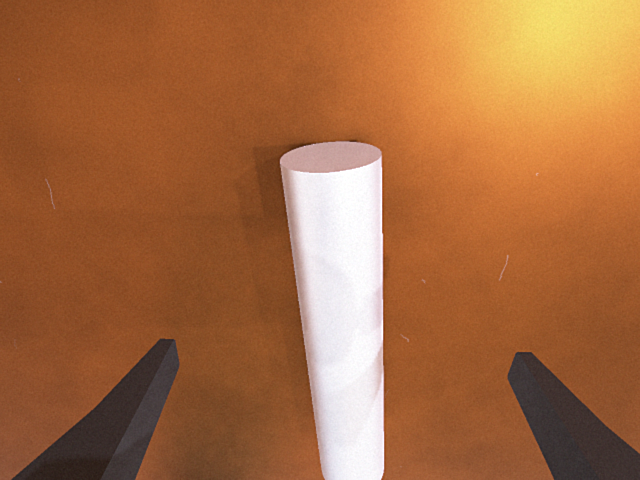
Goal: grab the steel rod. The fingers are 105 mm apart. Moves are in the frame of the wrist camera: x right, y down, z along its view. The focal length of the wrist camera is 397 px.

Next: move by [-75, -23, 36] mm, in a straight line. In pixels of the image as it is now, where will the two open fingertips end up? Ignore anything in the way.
[23, 268] and [283, 278]

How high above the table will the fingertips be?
20 mm

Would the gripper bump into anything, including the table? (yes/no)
yes

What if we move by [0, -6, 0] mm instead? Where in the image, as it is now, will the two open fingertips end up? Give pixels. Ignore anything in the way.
[177, 332] and [511, 345]

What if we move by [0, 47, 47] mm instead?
[216, 428] and [459, 437]

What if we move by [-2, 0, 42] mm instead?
[207, 323] and [457, 332]
